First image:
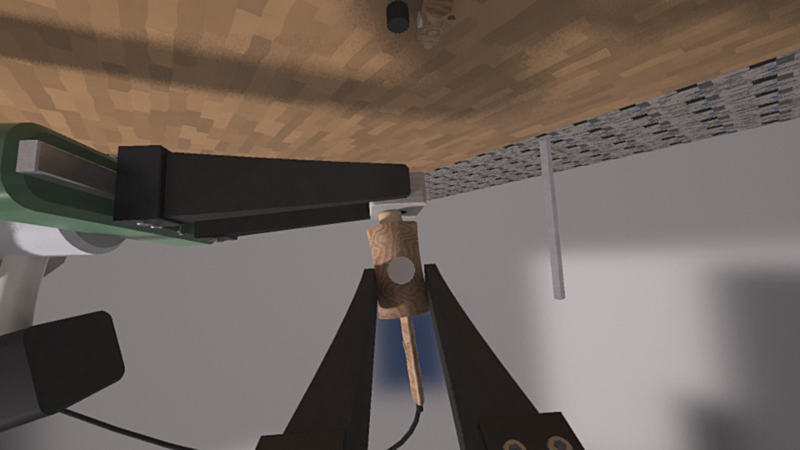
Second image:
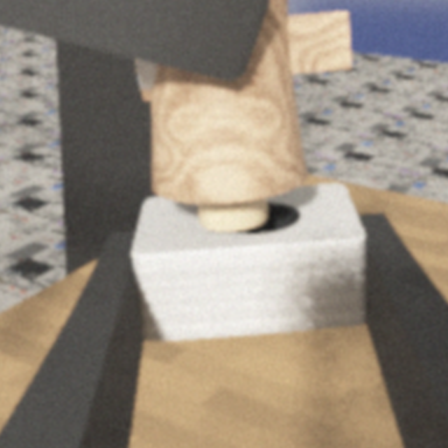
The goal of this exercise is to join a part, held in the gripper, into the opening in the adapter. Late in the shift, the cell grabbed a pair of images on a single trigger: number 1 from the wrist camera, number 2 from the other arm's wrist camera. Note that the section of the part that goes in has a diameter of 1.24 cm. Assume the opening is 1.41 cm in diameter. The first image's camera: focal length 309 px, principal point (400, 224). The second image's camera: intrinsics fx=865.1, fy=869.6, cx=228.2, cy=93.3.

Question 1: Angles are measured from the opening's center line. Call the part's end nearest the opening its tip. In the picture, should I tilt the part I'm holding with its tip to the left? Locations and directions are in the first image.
No
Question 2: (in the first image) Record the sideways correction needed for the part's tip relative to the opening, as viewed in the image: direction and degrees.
Right, 4.7°
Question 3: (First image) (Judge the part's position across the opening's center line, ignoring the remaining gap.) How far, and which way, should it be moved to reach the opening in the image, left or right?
2.2 mm right
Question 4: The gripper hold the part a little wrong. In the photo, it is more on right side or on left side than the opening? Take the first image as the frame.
Left side
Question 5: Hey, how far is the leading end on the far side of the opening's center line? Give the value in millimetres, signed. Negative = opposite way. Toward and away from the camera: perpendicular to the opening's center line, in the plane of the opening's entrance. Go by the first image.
-4.9
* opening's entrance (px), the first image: (393, 213)
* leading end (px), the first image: (389, 213)
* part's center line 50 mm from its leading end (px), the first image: (404, 306)
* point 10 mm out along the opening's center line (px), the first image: (394, 230)
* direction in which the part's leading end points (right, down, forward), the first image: [-0.16, -0.98, 0.15]
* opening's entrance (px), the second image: (259, 217)
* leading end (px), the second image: (233, 220)
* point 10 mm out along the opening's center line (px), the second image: (255, 165)
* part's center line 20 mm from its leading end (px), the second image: (224, 110)
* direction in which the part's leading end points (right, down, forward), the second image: [0.08, 0.98, 0.16]
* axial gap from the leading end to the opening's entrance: 0.8 mm
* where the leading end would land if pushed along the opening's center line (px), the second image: (234, 224)
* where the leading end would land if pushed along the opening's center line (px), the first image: (389, 211)
